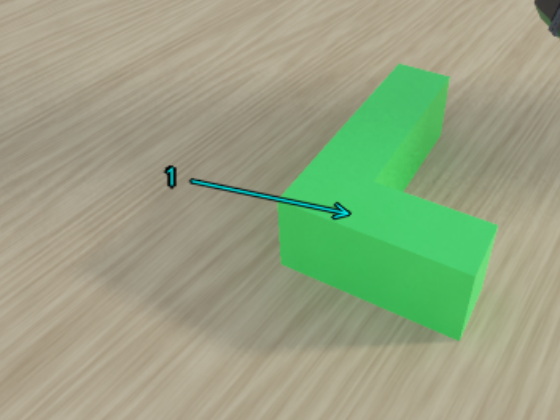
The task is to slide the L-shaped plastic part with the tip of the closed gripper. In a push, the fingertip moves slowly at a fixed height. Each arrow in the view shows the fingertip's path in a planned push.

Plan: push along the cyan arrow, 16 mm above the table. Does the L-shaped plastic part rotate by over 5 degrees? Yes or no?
Yes
